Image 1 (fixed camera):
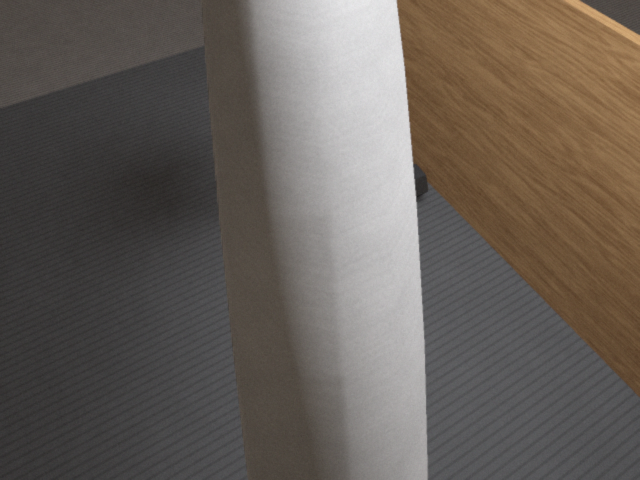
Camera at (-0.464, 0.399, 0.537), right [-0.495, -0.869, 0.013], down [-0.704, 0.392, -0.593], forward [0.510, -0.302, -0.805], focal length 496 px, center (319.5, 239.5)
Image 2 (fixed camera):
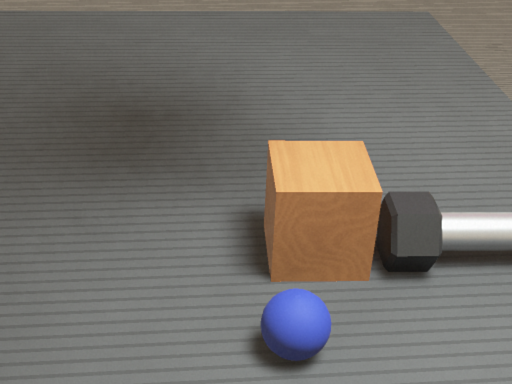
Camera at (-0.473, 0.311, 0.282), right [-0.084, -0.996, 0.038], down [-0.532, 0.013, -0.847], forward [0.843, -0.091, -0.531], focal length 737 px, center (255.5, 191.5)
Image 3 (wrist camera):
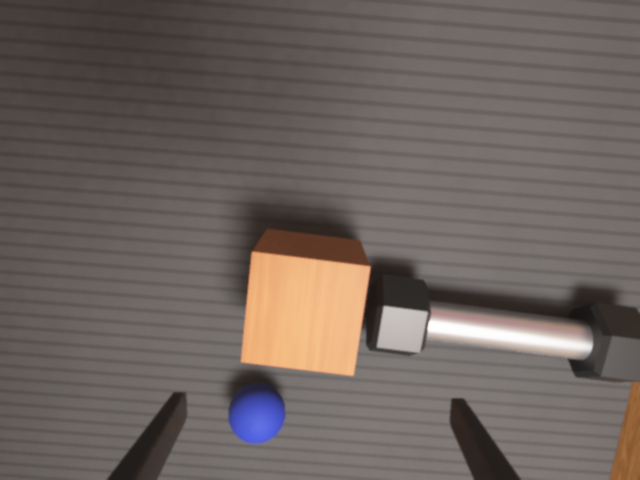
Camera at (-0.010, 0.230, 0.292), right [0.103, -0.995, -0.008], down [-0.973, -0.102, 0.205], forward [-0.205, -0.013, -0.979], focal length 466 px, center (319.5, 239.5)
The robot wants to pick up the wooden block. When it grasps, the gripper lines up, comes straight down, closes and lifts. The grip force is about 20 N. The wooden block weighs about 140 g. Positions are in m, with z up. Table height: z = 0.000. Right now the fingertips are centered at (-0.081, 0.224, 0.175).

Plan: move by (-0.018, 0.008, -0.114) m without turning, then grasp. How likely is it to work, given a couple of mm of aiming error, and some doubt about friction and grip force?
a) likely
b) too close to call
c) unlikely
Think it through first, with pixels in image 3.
Open fingertips: (233, 313) and (372, 316)
Their height above the table: 0.061 m
Way in: clear.
The fingers overlap it by 0.003 m from their tips.
Width at the pads: 0.060 m
Once gripped, the pads press on it about 5° from head-on.
Weight: about 140 g
Center of mass: (306, 295), 0.001 m horizontally from the middle of where it's gripped
The pads can hold that.
Answer: a

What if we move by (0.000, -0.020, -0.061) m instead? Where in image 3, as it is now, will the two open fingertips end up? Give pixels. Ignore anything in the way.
(279, 326) and (458, 329)

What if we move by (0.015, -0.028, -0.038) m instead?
(299, 314) and (507, 318)

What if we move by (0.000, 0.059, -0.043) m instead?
(60, 324) and (259, 328)

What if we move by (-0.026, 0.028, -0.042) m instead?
(142, 397) and (336, 402)
